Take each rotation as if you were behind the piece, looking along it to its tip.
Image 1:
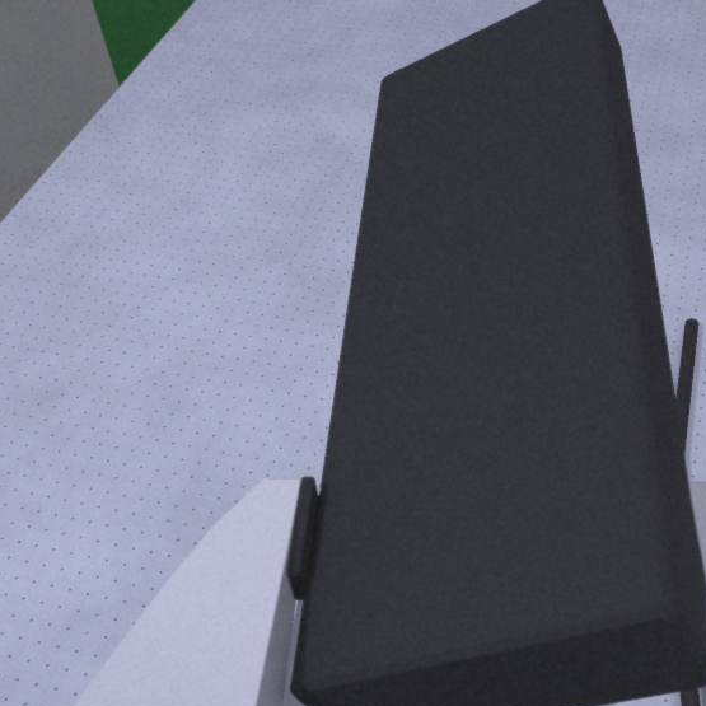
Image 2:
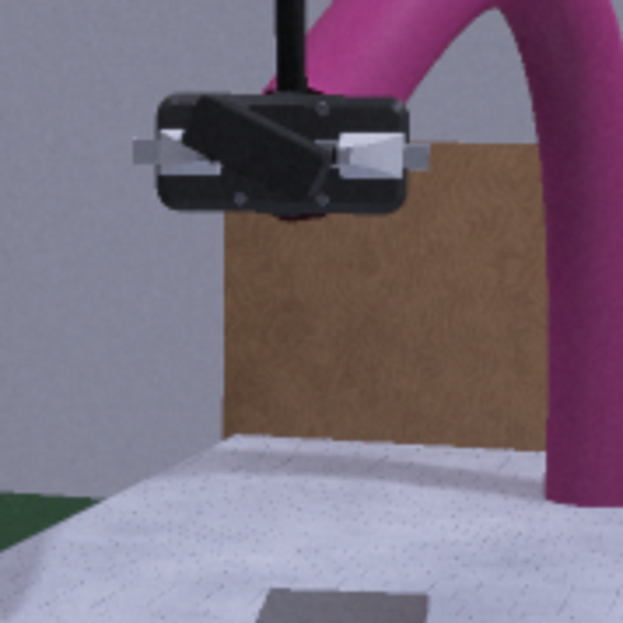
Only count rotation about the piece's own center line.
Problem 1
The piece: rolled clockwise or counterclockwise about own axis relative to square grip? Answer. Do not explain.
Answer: counterclockwise
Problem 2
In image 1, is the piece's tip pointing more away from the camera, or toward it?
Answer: away
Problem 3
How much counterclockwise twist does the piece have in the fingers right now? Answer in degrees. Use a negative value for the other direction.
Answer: 25.5
